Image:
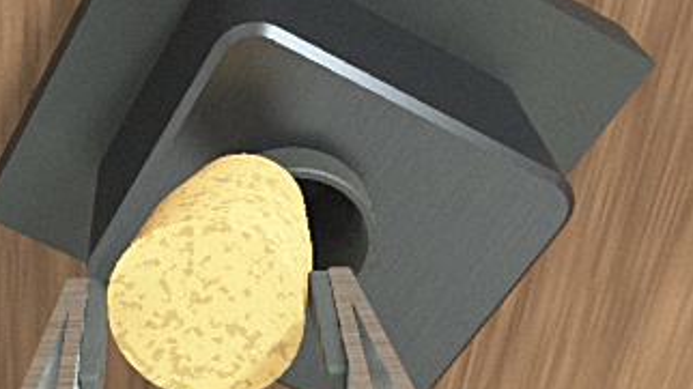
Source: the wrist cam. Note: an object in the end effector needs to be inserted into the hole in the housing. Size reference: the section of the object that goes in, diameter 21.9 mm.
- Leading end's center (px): [244, 210]
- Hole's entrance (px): [291, 246]
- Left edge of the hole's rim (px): [215, 256]
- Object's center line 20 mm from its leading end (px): [221, 268]
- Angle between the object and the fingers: 13°
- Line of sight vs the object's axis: 23°
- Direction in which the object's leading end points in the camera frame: [0.23, -0.41, 0.88]
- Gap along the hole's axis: 7.9 mm
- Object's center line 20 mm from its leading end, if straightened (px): [252, 284]
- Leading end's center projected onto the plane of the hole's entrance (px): [242, 184]
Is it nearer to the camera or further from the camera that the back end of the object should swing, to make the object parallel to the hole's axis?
Further
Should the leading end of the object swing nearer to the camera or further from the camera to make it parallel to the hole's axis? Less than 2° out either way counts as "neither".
Nearer
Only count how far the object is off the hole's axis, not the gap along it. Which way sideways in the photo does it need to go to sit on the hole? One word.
right
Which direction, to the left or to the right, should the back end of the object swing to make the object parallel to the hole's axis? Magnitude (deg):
Right, 10°
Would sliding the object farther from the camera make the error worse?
No
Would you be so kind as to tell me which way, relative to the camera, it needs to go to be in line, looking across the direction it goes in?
Away from the camera
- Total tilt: 13°
